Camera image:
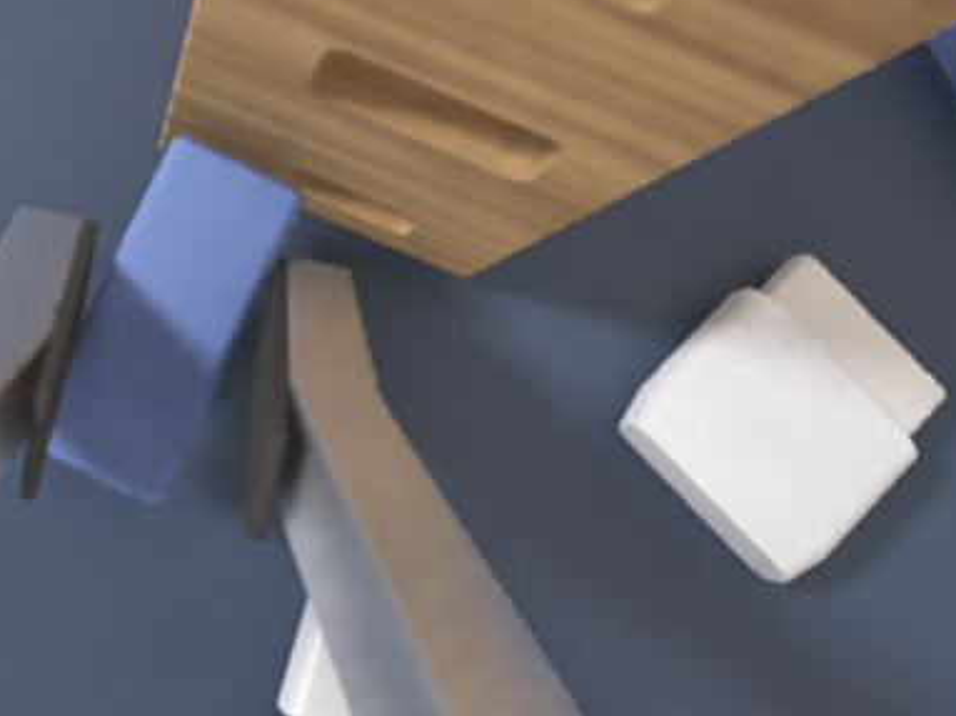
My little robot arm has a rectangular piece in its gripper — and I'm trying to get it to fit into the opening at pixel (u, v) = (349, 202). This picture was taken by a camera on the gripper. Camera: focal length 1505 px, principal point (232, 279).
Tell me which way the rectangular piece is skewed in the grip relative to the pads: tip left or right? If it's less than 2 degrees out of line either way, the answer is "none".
Right

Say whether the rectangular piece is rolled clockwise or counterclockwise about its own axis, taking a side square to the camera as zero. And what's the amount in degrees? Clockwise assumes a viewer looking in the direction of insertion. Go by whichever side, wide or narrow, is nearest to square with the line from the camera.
Counterclockwise, 0.7 degrees

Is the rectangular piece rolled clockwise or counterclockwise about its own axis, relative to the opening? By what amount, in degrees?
Counterclockwise, 1.0 degrees

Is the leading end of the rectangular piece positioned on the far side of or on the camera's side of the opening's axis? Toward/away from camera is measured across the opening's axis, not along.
Camera's side

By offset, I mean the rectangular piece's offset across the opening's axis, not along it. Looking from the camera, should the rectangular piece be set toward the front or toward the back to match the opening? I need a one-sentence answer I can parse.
It should be set toward the back.

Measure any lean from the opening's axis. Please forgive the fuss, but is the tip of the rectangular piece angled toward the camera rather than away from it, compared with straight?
No

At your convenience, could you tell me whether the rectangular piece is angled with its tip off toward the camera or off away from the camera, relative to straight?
Away

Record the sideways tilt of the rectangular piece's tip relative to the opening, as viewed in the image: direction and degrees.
Right, 2.8°

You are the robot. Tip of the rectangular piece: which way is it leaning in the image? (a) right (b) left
a

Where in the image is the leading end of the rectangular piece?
(238, 171)

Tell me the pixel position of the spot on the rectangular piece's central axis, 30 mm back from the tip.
(127, 402)

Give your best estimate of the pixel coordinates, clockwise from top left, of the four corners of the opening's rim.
(292, 165), (423, 221), (402, 236), (279, 184)

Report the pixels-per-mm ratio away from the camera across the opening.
1.9

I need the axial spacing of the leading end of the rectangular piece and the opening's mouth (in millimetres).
3.5 mm

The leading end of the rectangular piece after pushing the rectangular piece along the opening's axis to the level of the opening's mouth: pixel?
(249, 145)
